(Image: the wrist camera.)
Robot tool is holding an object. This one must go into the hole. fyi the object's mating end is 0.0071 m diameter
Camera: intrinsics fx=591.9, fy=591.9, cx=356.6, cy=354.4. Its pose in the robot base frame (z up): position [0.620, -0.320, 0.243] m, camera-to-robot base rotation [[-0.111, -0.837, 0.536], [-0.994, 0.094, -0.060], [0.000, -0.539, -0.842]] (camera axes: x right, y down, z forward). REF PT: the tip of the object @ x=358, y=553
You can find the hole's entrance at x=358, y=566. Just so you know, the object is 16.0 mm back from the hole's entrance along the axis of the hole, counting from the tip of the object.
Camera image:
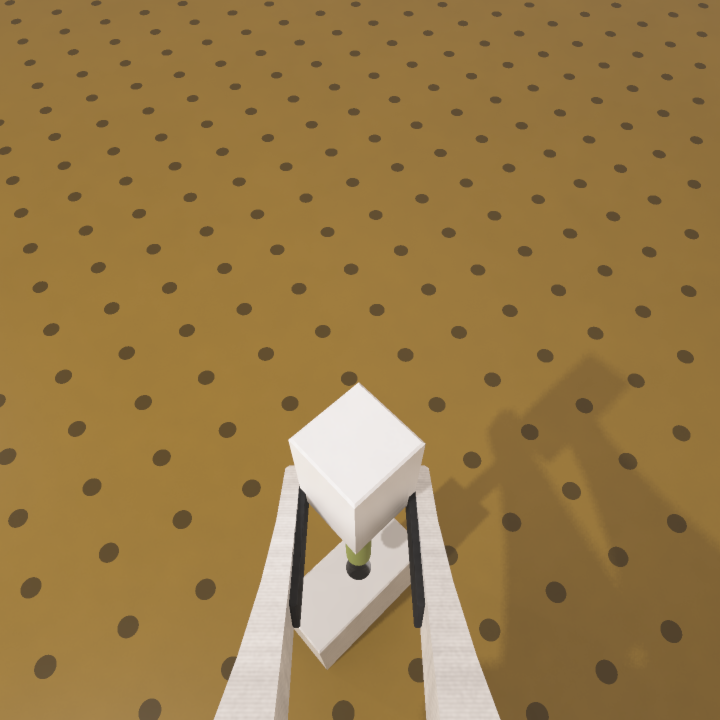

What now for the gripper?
It's lined up and straight, so slide it straight in.
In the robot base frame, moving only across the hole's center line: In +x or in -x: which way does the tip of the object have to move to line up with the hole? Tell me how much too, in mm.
0.0 mm
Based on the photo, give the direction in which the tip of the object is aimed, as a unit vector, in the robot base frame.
[0.00, -0.01, -1.00]
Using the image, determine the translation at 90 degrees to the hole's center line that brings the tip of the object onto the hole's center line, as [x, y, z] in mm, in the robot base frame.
[0.0, 0.0, 0.0]
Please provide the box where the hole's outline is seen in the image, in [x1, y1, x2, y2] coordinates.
[346, 554, 371, 580]
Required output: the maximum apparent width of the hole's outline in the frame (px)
26
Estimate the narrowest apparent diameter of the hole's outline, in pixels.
25
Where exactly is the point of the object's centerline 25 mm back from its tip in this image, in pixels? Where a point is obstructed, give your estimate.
x=358, y=528
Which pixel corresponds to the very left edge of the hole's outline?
x=345, y=566
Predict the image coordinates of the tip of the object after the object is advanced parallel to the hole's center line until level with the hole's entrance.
x=358, y=567
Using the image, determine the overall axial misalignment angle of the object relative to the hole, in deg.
0
